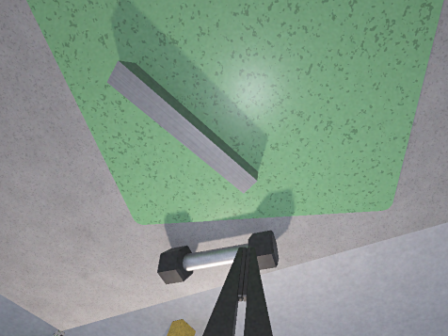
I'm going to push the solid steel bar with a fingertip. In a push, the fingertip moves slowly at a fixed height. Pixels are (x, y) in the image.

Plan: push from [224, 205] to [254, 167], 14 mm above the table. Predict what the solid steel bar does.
It slides, and turns counterclockwise by about 20° (seen from above).
